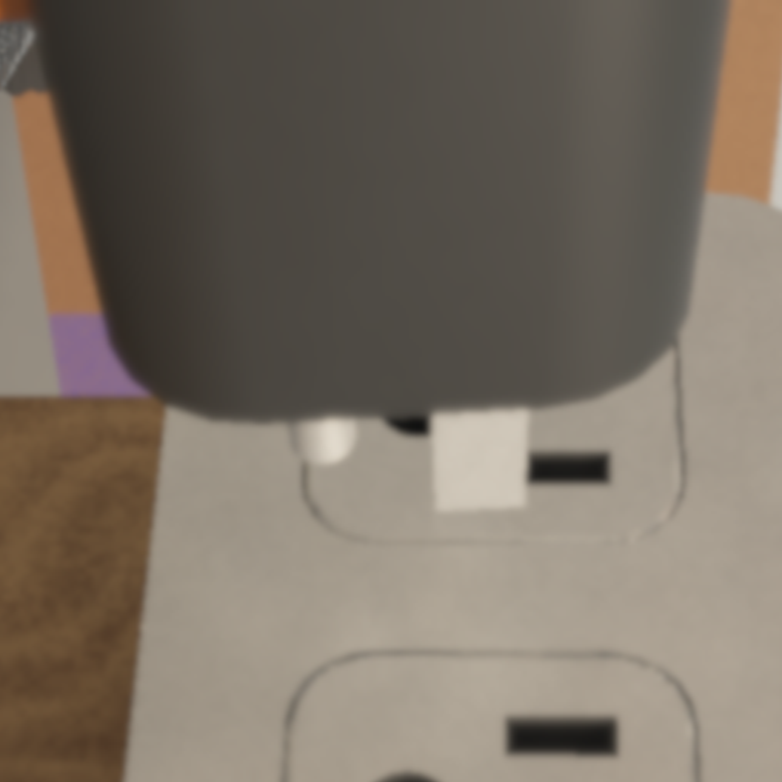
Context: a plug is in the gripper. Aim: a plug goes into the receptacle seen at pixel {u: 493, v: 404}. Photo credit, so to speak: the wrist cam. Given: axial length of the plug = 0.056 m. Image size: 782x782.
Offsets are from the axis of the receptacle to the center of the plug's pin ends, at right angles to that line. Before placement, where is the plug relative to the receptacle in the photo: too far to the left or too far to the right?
It's too far to the left.
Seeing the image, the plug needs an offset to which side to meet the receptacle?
The right
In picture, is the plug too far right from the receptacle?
No
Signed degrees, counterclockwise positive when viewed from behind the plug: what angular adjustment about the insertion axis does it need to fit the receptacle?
-4
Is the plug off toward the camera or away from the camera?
toward the camera
